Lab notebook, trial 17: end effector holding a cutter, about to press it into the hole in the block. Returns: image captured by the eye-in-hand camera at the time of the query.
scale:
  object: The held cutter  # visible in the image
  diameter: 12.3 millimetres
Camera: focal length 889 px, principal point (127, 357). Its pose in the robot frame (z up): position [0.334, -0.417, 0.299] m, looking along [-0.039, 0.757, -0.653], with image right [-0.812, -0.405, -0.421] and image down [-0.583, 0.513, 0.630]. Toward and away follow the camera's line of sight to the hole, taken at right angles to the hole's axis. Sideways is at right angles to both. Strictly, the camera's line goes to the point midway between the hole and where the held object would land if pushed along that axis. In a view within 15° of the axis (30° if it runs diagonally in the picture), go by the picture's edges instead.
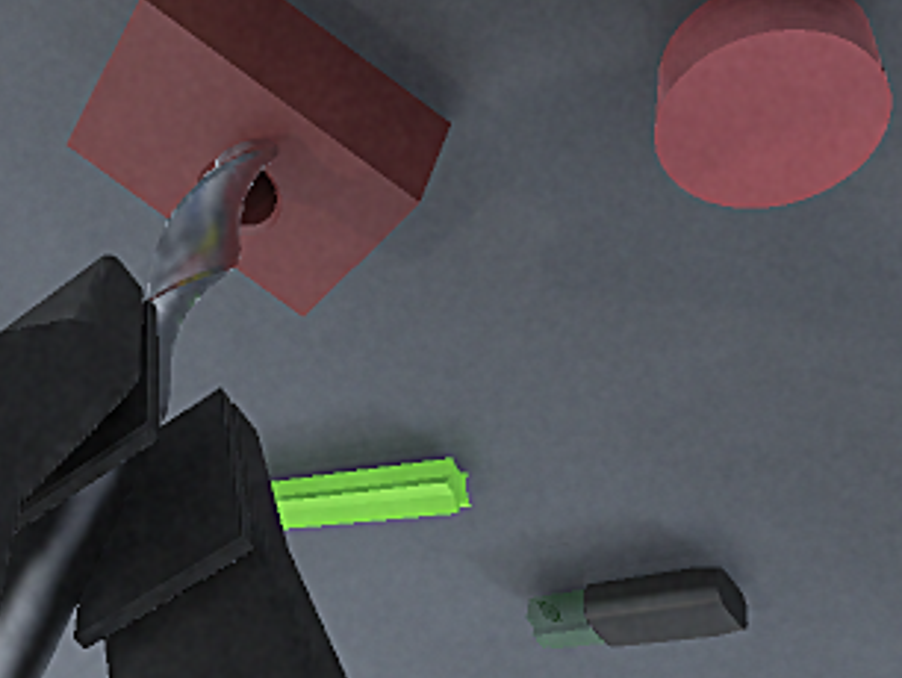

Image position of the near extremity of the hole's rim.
(256, 171)
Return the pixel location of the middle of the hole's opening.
(238, 197)
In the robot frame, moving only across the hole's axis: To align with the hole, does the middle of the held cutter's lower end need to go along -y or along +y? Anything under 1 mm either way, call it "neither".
+y
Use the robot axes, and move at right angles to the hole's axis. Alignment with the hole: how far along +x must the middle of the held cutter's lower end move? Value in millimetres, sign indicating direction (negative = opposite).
-3.0
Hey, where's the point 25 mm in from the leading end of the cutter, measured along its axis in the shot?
(195, 256)
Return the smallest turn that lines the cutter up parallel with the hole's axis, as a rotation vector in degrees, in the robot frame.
[5, 5, 0]
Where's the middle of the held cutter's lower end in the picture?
(246, 157)
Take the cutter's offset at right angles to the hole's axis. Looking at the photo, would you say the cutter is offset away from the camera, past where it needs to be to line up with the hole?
No
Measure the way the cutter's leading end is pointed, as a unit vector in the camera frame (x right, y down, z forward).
[0.38, -0.72, 0.58]
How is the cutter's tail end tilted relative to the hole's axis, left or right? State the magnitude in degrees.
5° right
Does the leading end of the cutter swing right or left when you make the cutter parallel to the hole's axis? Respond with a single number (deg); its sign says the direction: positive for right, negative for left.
+5
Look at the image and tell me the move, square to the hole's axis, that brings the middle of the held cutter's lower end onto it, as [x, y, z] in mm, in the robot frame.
[-3.0, 9.0, 0.0]
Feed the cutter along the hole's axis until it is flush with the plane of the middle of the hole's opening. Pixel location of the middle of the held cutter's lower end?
(250, 151)
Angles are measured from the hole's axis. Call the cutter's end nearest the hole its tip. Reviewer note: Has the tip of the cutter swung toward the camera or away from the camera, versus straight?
The tip has swung 5° toward the camera.
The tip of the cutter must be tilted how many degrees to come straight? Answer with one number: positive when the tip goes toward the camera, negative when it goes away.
-5°
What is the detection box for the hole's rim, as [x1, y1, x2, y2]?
[203, 163, 274, 229]
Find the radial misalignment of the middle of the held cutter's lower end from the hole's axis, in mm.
9.5
